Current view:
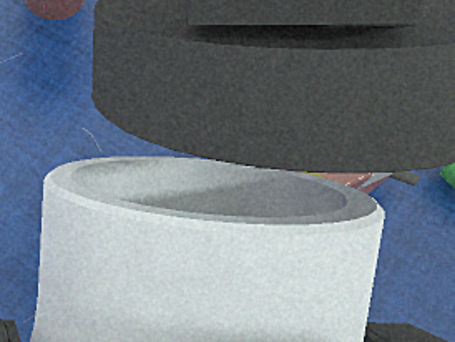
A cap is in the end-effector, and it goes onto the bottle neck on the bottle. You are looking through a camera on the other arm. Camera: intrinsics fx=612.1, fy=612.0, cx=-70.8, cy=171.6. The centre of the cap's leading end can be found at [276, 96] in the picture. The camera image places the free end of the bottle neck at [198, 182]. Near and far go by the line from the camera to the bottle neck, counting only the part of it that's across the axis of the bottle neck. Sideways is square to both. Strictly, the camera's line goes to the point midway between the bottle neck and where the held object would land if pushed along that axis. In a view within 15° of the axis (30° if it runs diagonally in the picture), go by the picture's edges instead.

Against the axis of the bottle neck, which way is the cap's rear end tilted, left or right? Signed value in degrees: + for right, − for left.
1
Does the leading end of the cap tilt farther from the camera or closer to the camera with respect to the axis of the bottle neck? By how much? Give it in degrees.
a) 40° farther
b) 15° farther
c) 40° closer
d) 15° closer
b
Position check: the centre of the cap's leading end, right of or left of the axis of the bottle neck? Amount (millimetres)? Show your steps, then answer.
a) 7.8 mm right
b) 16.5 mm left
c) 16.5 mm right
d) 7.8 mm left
Leading end at [276, 96], bottle neck at [198, 182]
Gap along the axis ≈ 11.6 mm
Pushed straight on, it lands at [264, 186]
Its miss has a component of 66.4 px right
Scale that way ≈ 8.54 px/mm
Offset = 66.4 / 8.54 = 7.8 mm
Answer: a
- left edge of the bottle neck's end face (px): [55, 168]
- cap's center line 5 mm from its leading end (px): [282, 57]
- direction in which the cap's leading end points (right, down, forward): [0.09, 0.90, 0.43]
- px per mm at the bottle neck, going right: 8.3
